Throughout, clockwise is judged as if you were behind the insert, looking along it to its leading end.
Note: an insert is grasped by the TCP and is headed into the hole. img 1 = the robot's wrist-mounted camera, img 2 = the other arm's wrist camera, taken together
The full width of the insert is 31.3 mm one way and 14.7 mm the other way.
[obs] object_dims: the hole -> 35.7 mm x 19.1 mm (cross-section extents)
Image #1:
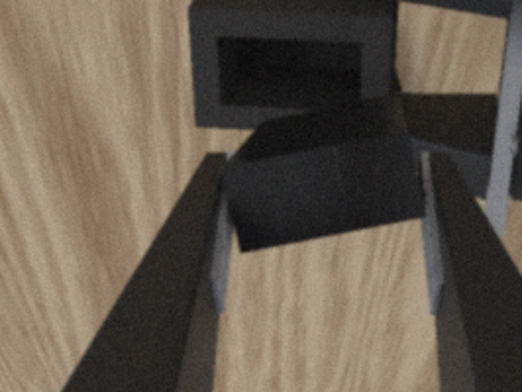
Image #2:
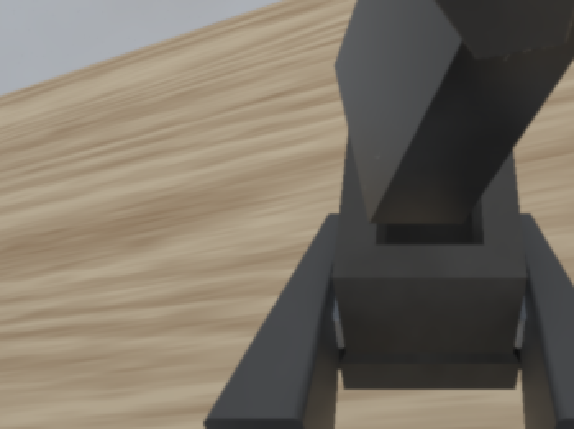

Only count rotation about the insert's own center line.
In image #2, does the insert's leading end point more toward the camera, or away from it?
Away
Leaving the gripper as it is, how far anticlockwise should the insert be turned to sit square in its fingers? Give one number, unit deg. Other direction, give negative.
-13
